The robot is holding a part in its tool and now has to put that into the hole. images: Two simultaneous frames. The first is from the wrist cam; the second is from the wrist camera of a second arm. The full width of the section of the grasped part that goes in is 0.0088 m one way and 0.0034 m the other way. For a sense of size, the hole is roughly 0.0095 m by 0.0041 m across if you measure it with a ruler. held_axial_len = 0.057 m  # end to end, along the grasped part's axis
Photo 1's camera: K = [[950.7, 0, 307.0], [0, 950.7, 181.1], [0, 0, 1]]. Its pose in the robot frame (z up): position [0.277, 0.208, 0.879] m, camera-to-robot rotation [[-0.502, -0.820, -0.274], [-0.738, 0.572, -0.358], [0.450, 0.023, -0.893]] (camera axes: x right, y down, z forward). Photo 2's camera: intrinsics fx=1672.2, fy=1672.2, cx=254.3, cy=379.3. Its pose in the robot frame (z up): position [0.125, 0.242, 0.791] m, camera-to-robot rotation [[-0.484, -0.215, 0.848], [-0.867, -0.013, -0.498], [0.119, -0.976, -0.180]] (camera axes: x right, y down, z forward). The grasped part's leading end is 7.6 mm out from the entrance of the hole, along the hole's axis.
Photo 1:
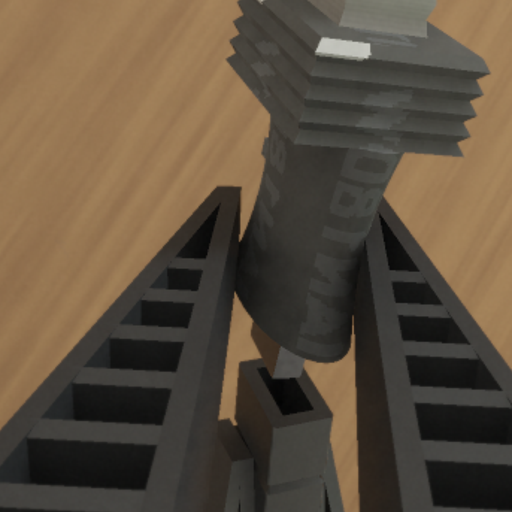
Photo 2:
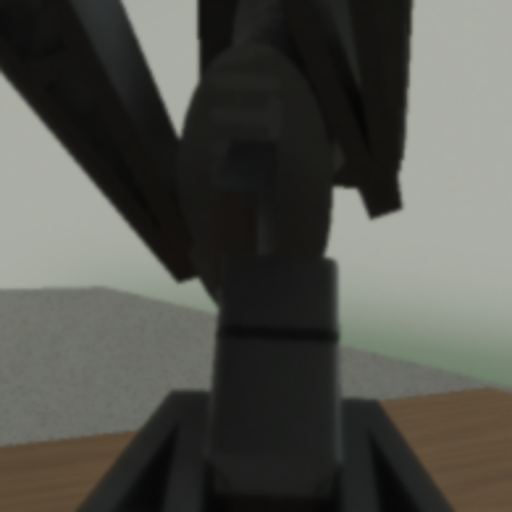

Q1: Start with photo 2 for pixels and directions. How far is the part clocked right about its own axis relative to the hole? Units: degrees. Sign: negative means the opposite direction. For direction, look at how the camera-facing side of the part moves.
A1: -3
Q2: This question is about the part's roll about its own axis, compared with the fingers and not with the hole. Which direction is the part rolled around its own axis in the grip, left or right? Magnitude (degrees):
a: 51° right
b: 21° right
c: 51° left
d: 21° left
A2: b
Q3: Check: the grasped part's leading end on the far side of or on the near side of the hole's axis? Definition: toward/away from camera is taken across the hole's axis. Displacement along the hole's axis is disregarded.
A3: Near side
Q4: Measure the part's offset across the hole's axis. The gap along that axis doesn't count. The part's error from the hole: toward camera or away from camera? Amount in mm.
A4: Toward camera, 2.9 mm.
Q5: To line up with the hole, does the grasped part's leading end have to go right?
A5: Yes
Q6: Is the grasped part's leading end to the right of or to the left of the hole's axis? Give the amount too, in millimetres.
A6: Left, 3.2 mm
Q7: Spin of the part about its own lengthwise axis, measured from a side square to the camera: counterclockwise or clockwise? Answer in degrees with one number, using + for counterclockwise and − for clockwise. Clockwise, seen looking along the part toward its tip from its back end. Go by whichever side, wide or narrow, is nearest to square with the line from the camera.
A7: -18
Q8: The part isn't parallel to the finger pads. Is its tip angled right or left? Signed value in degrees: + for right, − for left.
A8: -9
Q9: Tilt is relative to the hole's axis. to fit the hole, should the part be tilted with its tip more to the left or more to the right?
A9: right
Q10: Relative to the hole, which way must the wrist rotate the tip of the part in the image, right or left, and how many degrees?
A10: Right, 8 degrees
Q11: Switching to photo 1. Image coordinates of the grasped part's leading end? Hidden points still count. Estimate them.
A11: (274, 356)
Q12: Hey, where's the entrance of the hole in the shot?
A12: (284, 388)
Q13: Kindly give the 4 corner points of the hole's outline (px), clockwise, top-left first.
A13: (256, 368), (286, 363), (314, 409), (282, 415)
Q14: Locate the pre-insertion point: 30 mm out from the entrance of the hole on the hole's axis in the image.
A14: (308, 171)
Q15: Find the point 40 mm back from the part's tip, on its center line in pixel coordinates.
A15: (356, 28)
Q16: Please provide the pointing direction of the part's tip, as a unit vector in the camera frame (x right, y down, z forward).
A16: [-0.22, 0.90, 0.38]
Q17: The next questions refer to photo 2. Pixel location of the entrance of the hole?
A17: (276, 337)
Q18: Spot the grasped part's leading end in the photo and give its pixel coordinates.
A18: (236, 243)
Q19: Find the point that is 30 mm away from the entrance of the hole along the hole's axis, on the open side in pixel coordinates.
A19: (283, 143)
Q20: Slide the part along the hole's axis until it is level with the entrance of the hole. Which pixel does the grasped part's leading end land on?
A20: (232, 299)
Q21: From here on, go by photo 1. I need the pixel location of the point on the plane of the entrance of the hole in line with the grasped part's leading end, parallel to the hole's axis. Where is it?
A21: (269, 408)
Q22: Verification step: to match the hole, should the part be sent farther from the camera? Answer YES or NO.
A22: YES
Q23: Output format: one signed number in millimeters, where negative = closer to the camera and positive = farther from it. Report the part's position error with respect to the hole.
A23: -4.0
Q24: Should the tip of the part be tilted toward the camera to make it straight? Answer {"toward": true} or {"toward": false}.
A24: {"toward": false}
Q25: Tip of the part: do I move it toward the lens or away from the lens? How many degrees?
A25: Away from the lens, 3°
